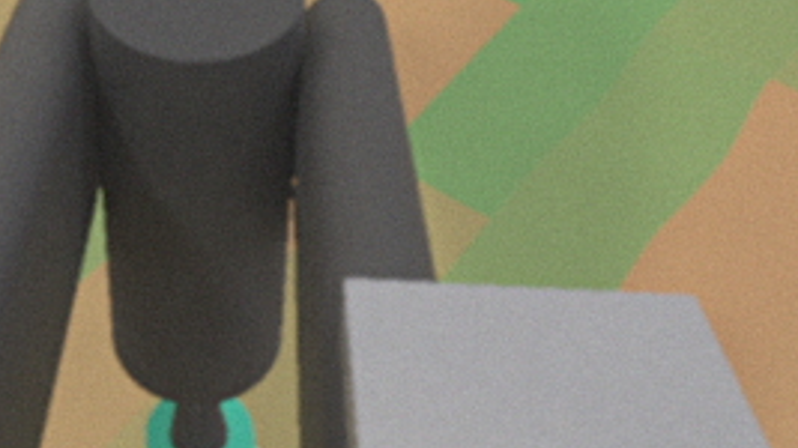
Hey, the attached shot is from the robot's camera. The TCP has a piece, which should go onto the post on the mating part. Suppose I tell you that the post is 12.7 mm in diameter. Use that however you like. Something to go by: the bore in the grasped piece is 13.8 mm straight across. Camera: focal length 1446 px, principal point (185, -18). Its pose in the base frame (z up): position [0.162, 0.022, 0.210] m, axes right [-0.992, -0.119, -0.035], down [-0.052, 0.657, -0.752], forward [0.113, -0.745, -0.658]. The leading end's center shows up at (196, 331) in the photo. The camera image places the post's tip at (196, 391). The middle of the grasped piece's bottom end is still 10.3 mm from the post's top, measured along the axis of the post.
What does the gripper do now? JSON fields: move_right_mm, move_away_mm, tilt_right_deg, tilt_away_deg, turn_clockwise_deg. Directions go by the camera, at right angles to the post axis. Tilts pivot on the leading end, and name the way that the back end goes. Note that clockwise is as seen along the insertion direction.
{"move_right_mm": -0.3, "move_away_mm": 0.1, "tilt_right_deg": -2, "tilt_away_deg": 1, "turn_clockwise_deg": 0}
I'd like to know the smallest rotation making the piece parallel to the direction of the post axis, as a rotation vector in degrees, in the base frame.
[1, 2, 0]
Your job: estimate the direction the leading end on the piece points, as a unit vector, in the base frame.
[0.03, -0.02, -1.00]
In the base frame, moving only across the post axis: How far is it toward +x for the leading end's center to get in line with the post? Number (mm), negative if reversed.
+0.3
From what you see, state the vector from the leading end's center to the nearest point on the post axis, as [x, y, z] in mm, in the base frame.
[0.3, 0.0, 0.0]
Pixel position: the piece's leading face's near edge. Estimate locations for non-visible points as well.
(200, 407)
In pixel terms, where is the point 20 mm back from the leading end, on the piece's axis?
(196, 200)
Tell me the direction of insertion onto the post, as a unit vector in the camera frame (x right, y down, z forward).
[0.04, 0.75, 0.66]
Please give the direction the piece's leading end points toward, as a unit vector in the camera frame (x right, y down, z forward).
[0.00, 0.74, 0.68]
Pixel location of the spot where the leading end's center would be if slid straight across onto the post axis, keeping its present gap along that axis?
(193, 331)
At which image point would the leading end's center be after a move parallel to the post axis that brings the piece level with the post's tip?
(199, 392)
